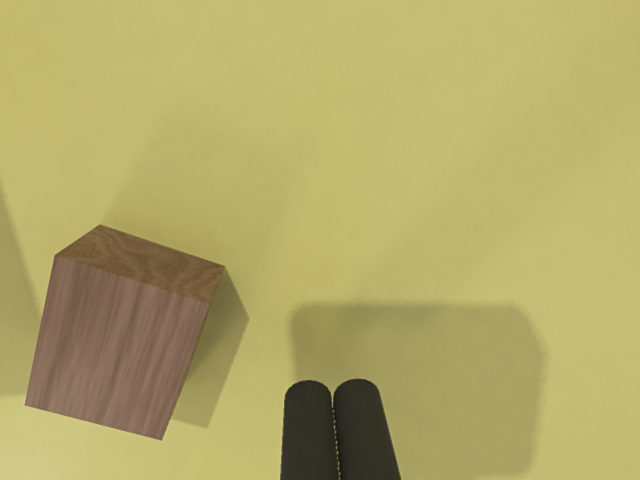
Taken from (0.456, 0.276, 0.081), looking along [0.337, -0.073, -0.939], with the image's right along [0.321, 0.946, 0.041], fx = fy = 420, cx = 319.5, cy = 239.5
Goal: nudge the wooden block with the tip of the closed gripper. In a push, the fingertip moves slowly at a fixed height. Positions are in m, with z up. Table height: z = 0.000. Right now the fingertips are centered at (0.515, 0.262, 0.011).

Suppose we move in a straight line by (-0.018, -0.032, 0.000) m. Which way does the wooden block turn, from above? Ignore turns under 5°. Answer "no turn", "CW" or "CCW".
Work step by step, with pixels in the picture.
The push goes from (332, 400) to (151, 379).
In the picture, it goes mostly left.
The center of mass is at (130, 331). Projected to the push's height, it's at (124, 340).
The push's line passes below the center of mass.
Pushing left, below the center of mass, turns it clockwise.
Answer: CW
